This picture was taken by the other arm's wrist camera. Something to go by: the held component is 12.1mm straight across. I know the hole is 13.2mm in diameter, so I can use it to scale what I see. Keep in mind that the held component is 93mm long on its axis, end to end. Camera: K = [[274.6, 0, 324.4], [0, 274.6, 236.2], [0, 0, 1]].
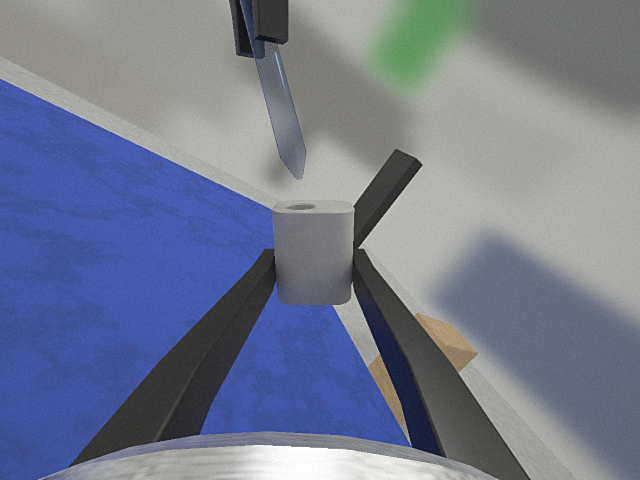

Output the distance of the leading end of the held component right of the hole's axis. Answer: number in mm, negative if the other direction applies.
0

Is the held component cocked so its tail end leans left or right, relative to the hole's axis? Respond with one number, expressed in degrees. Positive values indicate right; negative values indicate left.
-12.7

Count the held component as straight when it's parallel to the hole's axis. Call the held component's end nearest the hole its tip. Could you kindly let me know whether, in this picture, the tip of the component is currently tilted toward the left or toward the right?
The tip is tilted toward the right.

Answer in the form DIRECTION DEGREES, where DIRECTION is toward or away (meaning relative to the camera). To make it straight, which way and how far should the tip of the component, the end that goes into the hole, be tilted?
away 25.5

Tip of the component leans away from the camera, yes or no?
No
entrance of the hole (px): (300, 206)
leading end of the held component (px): (299, 178)
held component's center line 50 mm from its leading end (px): (272, 76)
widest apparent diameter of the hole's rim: 29 px
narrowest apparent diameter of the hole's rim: 6 px
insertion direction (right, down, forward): [0.00, 0.95, 0.32]
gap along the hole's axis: 13 mm
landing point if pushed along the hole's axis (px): (300, 206)
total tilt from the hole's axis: 28.3°
